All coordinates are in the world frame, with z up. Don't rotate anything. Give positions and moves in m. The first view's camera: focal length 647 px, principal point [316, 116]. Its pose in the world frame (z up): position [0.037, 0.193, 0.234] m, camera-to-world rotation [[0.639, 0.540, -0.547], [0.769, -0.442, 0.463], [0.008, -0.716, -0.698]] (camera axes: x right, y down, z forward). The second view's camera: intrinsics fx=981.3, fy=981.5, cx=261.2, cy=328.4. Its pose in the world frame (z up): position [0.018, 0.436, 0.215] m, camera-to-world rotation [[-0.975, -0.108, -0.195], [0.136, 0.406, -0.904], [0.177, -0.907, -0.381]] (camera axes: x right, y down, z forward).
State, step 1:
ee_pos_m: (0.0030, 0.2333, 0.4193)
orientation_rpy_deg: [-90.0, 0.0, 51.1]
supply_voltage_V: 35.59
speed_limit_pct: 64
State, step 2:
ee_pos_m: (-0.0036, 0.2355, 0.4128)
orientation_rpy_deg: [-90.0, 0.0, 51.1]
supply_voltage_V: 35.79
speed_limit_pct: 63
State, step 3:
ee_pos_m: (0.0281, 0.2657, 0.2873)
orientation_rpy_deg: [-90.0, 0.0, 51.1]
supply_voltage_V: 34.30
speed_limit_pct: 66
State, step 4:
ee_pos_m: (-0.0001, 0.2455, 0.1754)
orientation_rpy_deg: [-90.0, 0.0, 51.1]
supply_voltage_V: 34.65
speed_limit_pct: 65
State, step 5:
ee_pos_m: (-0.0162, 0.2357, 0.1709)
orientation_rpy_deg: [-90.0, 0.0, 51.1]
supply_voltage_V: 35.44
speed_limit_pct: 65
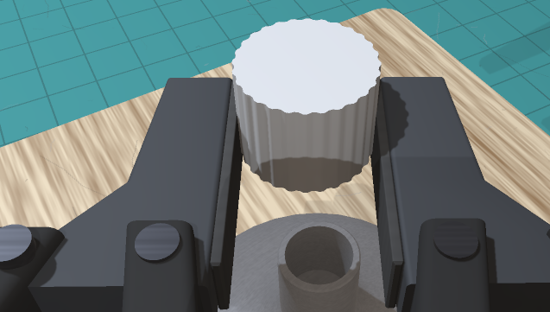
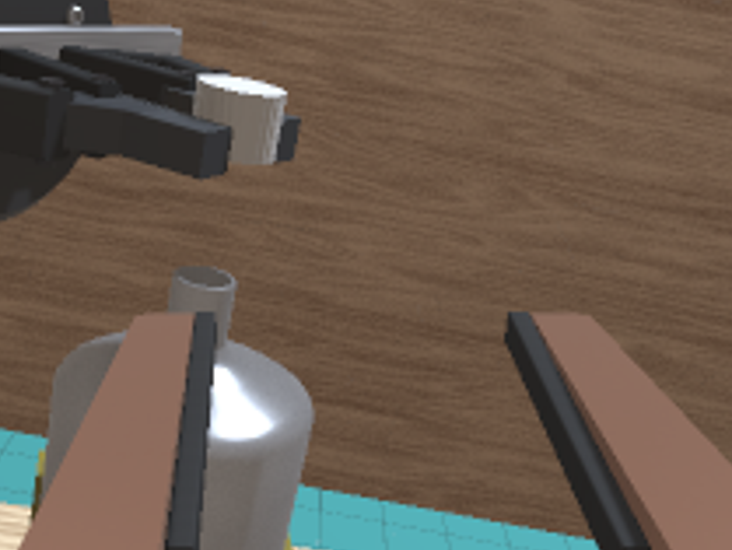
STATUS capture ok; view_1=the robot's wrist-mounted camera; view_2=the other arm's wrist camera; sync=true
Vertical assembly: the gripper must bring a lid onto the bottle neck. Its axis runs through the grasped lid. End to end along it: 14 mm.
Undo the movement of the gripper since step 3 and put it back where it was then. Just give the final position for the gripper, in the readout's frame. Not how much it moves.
(0.0281, 0.2657, 0.2873)
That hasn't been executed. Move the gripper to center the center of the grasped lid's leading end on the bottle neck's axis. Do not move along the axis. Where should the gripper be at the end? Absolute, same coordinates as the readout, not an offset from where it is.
(-0.0149, 0.2373, 0.1709)
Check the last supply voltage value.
35.44 V
